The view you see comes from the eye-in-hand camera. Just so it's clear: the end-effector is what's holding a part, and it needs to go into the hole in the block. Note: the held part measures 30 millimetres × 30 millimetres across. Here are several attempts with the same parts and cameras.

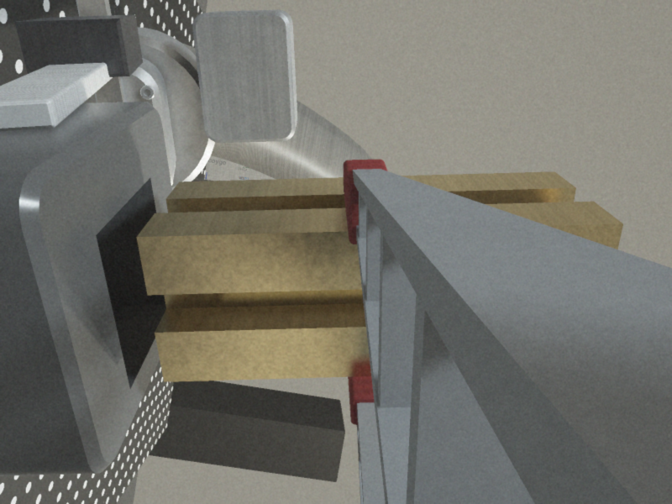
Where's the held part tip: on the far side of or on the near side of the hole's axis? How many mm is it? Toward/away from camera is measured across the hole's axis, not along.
0.0 mm
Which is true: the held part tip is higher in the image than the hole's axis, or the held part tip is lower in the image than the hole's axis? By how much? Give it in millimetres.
0.0 mm
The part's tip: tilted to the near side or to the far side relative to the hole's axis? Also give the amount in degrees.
0°
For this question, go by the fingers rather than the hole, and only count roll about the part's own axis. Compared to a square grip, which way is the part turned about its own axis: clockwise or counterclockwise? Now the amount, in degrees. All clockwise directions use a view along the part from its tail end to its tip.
0°
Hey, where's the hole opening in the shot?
(141, 276)
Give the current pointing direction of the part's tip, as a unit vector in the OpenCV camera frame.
[-1.00, 0.03, 0.00]
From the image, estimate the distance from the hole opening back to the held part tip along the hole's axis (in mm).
6.3

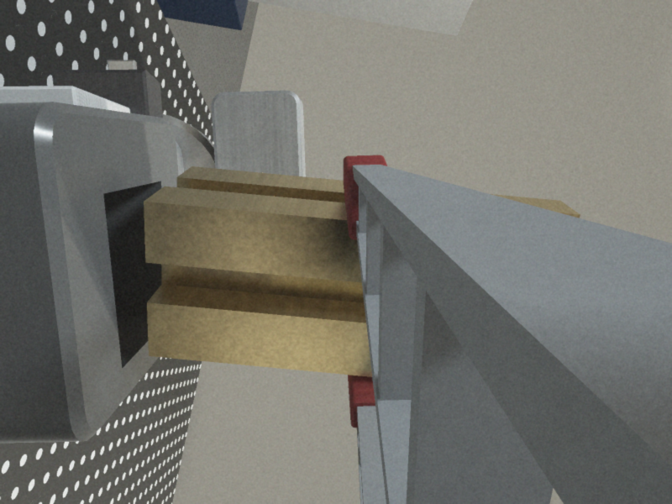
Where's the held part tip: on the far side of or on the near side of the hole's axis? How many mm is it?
0.5 mm to the near side
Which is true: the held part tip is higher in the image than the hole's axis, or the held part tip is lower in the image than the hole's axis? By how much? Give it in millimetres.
2.0 mm higher
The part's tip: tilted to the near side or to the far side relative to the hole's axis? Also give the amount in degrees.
1° to the near side
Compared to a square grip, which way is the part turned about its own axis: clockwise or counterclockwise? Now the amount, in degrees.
5° clockwise
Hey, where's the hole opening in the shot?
(143, 264)
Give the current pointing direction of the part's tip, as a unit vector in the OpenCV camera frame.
[-1.00, -0.09, 0.00]
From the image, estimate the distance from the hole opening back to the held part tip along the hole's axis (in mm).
6.0

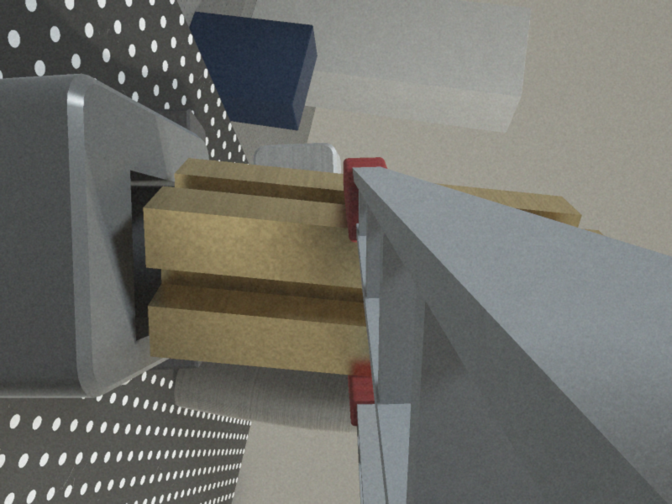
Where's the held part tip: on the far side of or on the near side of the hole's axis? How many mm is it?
7.1 mm to the near side
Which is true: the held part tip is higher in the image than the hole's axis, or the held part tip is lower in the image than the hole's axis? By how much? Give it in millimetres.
0.5 mm higher
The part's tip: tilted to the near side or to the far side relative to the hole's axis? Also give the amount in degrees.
8° to the near side
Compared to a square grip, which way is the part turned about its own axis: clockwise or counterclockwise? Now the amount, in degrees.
0°
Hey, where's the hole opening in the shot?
(167, 253)
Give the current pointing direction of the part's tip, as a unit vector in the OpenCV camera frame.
[-0.99, -0.10, -0.03]
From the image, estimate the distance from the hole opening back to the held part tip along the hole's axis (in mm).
3.7
